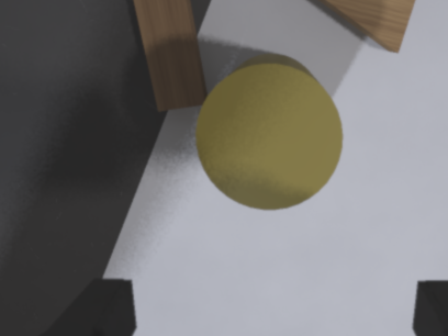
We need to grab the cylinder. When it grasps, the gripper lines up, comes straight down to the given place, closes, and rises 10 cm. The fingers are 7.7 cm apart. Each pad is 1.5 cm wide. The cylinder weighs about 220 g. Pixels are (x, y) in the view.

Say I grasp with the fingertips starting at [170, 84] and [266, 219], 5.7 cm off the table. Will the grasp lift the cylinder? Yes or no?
No
